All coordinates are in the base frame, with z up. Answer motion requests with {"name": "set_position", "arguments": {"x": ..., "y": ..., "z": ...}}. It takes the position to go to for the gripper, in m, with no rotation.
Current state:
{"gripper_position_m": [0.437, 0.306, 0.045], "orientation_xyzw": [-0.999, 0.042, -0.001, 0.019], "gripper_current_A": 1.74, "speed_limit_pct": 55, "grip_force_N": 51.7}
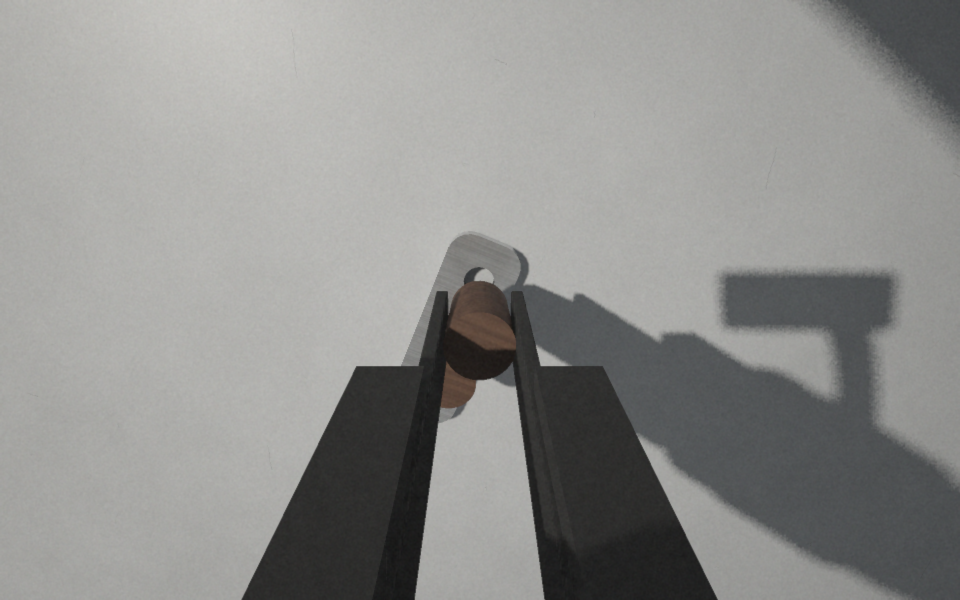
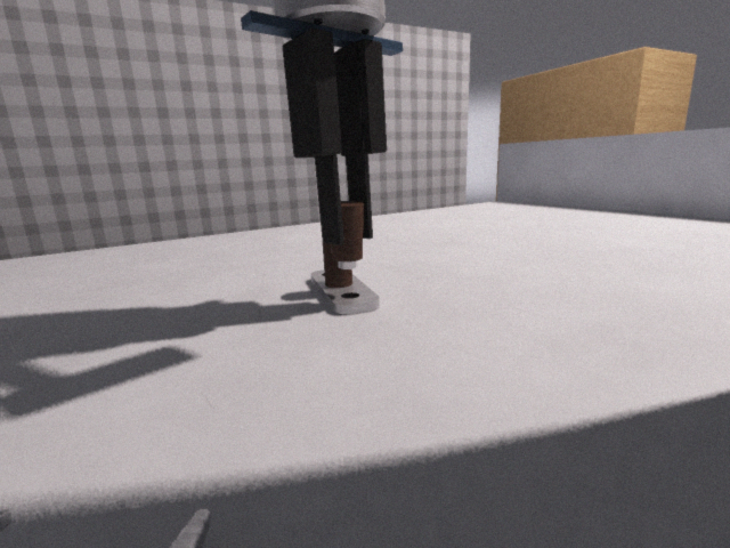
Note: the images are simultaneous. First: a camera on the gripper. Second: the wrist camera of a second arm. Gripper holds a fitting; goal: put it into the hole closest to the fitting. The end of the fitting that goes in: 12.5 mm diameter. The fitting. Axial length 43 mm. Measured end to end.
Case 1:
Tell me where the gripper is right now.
[0.437, 0.306, 0.045]
